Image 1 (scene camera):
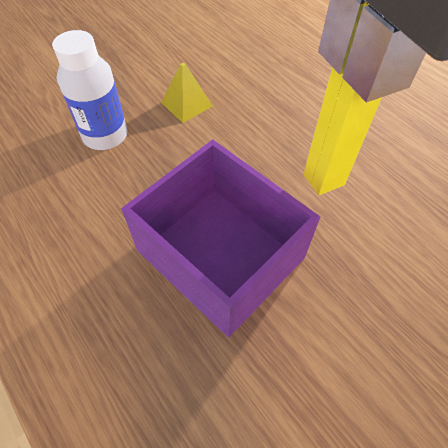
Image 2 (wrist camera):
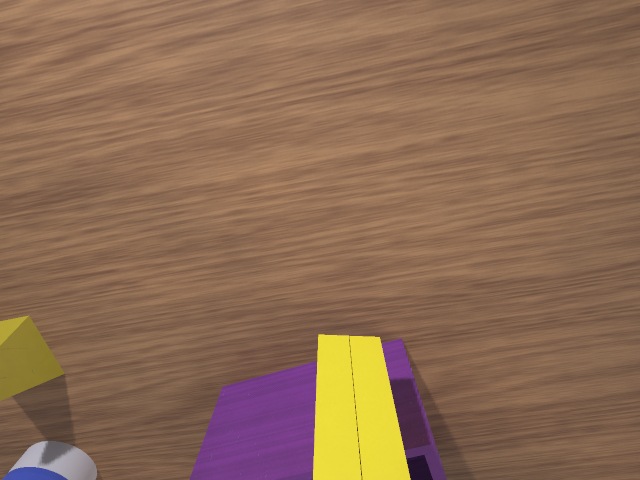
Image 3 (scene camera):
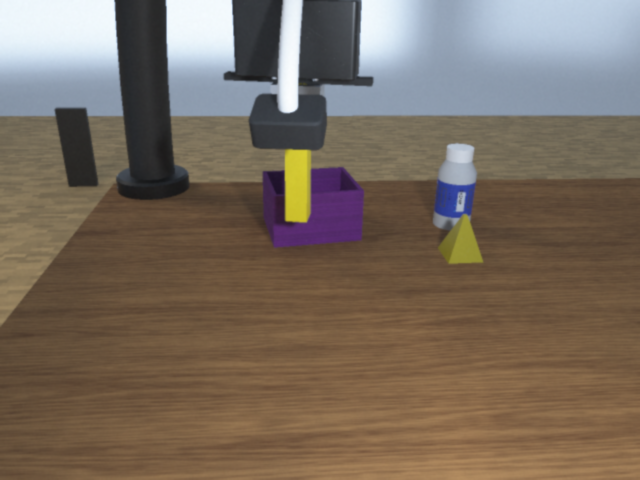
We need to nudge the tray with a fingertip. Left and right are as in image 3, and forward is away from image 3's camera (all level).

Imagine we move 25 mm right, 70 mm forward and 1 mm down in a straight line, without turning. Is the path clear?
No
